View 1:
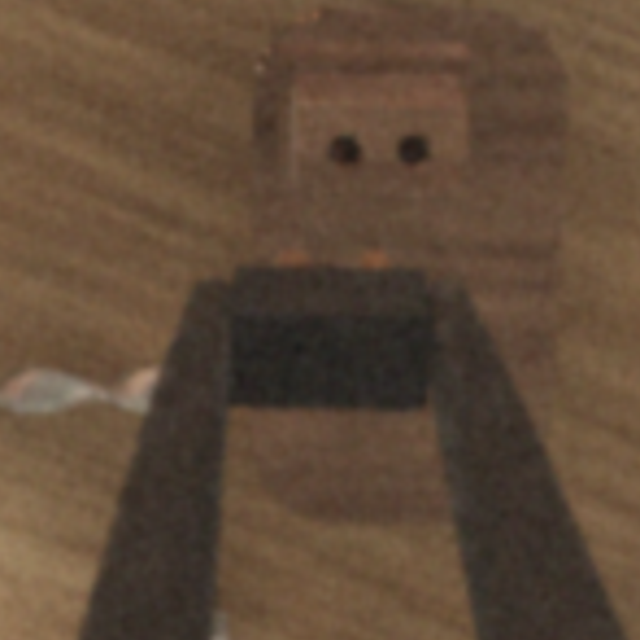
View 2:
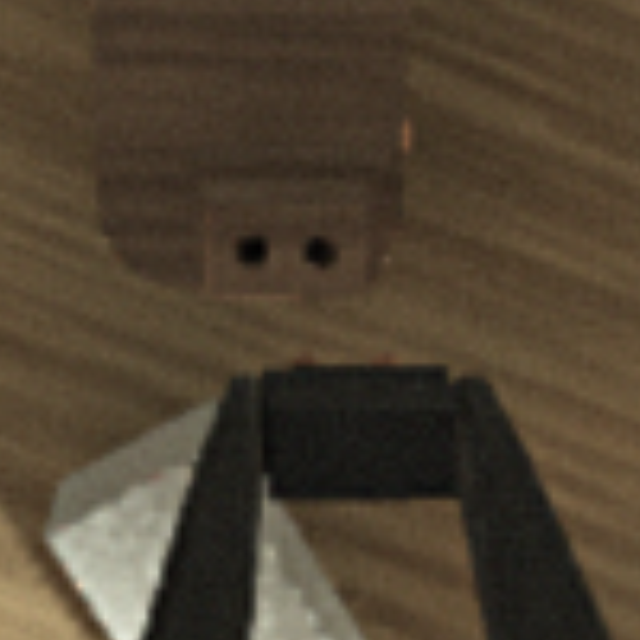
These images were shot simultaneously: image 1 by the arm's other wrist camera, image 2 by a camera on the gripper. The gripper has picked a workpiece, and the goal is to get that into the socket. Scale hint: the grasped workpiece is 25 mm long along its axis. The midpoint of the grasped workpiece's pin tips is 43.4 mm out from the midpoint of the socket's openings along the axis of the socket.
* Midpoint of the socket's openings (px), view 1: (379, 151)
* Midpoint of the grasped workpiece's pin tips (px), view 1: (333, 266)
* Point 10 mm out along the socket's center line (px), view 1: (383, 174)
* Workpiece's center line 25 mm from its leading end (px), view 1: (327, 360)
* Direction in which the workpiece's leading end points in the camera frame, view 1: [0.05, -0.36, 0.93]
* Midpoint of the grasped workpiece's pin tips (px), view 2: (345, 368)
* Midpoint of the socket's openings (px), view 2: (286, 253)
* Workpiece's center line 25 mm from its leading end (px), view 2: (363, 453)
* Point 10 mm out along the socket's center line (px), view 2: (285, 275)
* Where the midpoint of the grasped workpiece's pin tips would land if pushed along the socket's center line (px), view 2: (339, 255)
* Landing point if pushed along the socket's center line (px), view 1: (324, 149)
